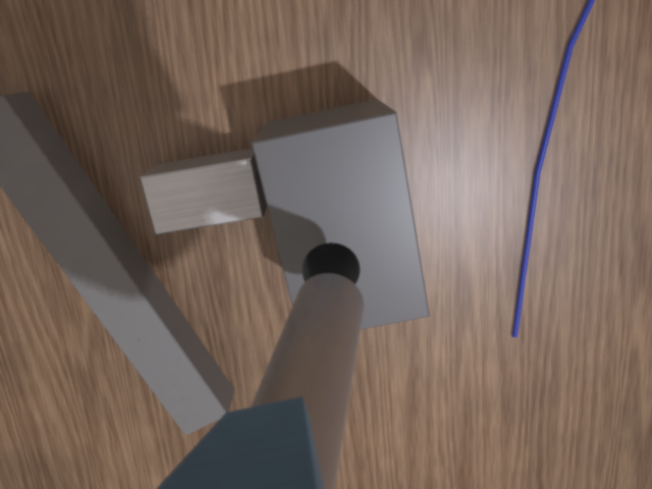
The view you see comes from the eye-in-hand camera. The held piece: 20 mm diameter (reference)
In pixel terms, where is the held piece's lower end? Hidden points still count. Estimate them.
(330, 301)
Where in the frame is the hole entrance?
(331, 270)
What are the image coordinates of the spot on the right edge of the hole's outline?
(360, 268)
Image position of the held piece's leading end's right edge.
(357, 301)
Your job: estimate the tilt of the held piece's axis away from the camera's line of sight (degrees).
28
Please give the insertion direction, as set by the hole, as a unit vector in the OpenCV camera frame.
[-0.02, -0.31, 0.95]
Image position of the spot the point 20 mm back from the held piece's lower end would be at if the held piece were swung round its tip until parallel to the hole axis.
(332, 332)
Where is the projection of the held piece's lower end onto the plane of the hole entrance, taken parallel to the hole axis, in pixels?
(328, 265)
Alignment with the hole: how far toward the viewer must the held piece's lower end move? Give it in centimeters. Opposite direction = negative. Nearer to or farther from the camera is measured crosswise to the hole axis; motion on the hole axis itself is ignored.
-0.2
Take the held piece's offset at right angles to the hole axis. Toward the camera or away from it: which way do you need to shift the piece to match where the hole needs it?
Away
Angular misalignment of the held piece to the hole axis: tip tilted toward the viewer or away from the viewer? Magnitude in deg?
2° toward
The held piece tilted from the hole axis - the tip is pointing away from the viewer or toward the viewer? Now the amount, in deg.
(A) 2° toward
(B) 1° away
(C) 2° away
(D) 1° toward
A
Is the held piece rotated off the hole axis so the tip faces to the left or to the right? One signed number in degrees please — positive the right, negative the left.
9
